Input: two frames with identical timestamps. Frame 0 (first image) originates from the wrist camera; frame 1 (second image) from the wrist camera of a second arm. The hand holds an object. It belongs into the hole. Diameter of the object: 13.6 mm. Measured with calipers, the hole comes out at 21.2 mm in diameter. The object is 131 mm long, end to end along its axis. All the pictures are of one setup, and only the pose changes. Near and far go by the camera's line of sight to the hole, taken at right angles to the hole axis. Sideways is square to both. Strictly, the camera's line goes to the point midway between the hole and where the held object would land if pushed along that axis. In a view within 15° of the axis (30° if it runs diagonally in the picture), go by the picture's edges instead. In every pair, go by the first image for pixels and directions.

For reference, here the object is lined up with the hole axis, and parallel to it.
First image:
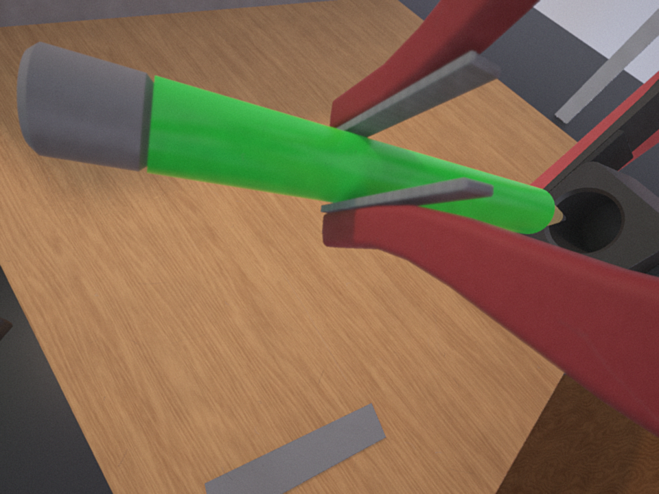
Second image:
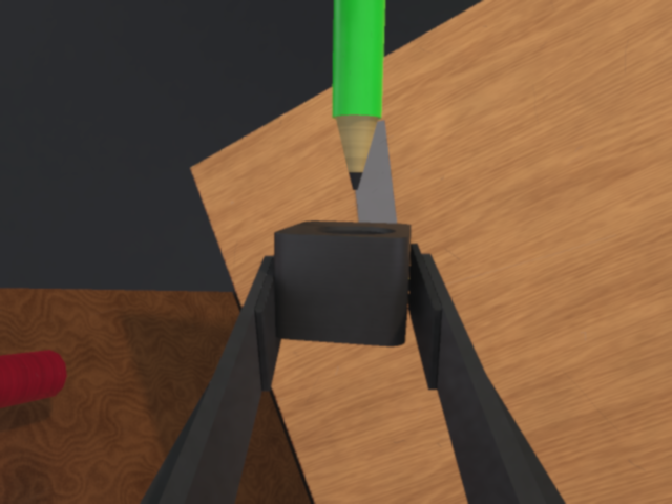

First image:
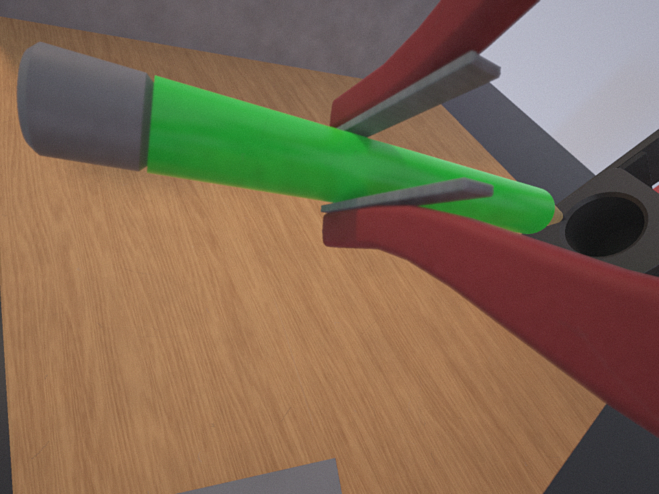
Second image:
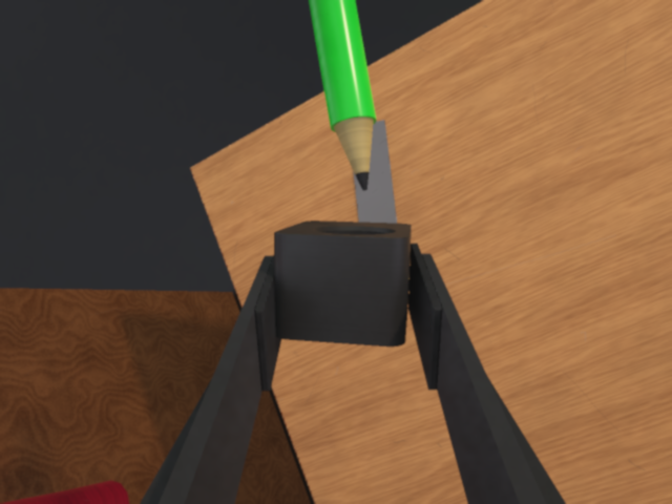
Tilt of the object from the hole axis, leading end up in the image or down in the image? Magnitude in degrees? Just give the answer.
Up, 11°

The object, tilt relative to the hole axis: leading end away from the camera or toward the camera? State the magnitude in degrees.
Away, 12°

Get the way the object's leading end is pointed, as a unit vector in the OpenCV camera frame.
[0.86, 0.07, 0.50]
